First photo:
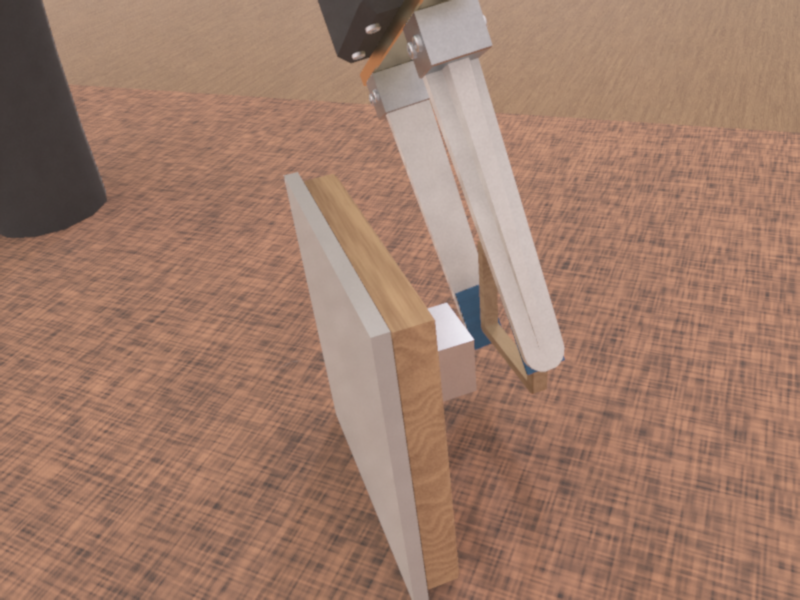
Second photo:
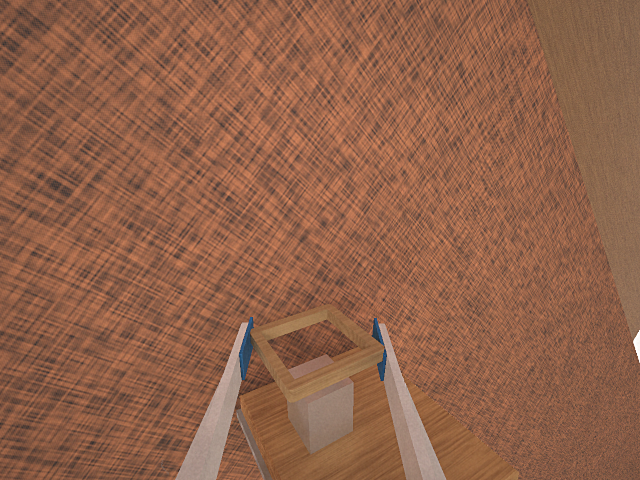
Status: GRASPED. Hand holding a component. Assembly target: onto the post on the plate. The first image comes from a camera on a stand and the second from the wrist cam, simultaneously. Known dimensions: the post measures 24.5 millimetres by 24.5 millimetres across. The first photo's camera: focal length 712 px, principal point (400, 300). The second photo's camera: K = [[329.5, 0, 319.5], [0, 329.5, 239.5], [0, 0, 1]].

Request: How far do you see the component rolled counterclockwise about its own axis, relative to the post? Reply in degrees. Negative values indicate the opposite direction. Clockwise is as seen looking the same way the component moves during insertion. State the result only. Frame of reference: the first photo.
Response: 0
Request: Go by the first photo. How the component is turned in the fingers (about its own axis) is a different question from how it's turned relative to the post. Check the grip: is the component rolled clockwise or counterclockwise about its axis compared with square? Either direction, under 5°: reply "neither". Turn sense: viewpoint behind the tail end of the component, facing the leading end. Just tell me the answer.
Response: Counterclockwise
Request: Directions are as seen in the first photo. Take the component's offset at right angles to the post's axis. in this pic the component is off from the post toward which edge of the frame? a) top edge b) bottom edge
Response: a
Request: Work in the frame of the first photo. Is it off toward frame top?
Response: Yes
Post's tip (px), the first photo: (461, 346)
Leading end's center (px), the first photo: (504, 316)
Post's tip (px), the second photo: (318, 376)
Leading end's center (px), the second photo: (313, 349)
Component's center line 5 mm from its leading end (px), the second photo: (313, 340)
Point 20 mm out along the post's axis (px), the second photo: (316, 341)
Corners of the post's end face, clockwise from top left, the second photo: (284, 371), (326, 354), (353, 382), (307, 403)
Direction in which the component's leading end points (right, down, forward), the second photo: [0.03, 0.95, 0.32]
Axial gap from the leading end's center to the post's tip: 19.8 mm
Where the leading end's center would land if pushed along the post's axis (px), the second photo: (315, 385)
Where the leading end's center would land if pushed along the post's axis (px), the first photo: (456, 331)
